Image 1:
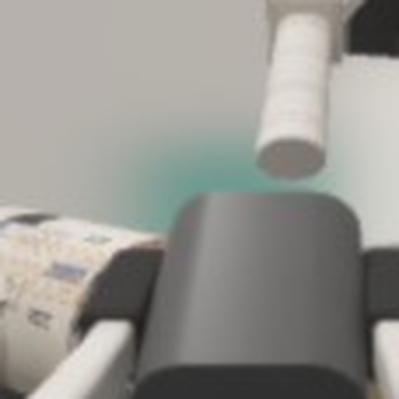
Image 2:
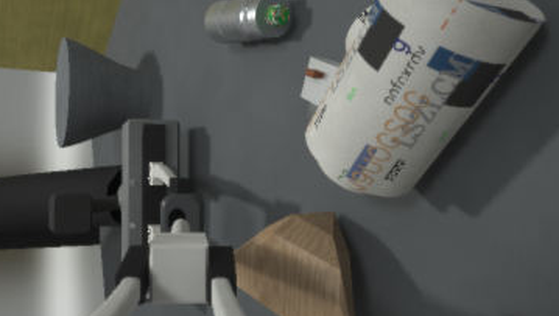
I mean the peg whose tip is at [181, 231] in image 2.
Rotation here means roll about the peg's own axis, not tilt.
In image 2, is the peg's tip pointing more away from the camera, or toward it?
away
